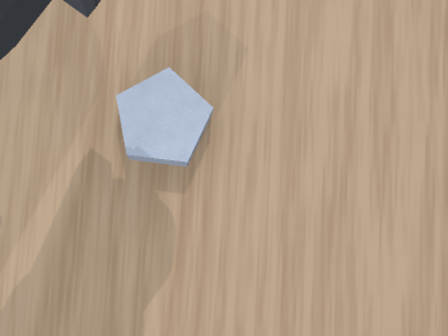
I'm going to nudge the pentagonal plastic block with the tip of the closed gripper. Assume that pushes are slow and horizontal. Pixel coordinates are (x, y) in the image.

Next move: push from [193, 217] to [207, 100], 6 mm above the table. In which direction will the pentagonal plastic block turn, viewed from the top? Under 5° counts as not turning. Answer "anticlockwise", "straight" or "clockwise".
anticlockwise
